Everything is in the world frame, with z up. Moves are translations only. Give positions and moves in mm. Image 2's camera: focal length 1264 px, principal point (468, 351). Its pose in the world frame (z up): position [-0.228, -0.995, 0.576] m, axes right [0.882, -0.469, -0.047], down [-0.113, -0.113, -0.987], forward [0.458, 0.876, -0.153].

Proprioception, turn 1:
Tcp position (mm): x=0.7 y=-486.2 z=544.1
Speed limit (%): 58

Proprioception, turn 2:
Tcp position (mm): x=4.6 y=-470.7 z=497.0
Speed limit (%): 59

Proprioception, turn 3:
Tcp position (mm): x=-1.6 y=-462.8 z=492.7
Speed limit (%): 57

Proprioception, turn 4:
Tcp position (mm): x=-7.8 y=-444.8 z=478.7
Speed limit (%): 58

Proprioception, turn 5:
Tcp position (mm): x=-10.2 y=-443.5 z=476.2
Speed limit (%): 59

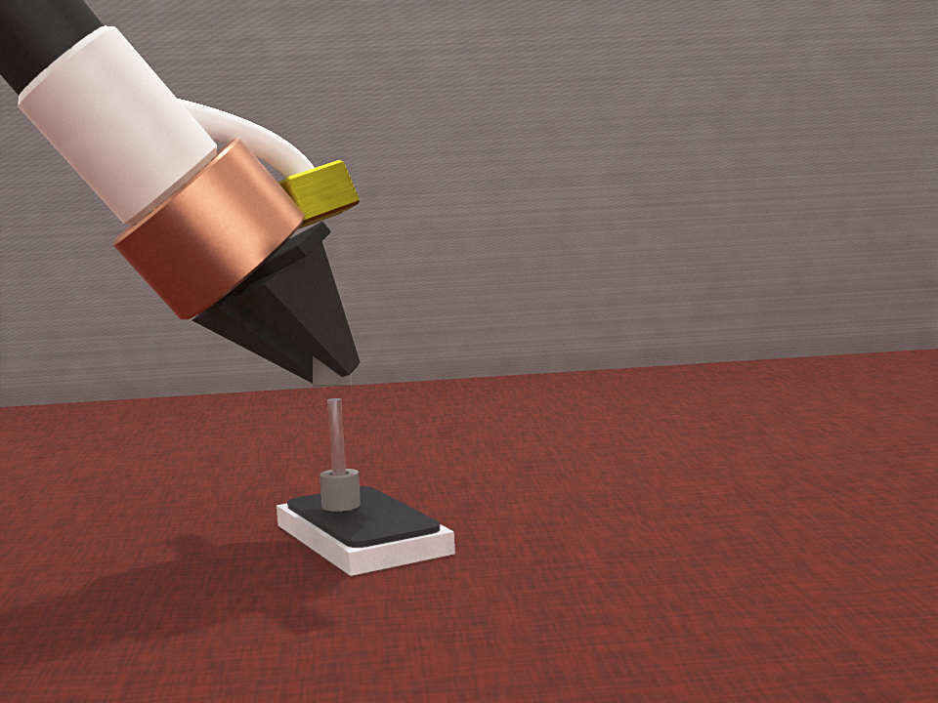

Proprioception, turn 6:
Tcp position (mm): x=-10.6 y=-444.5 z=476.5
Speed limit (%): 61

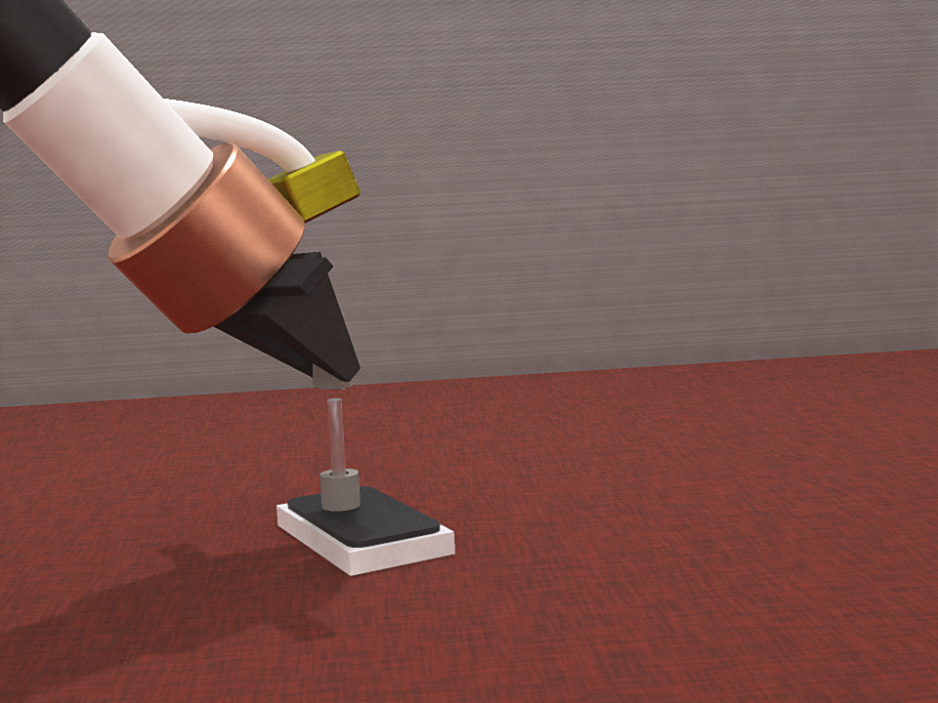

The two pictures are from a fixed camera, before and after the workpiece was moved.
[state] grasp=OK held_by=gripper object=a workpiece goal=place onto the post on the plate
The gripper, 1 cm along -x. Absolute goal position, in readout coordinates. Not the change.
x=-20.6 y=-444.5 z=476.5
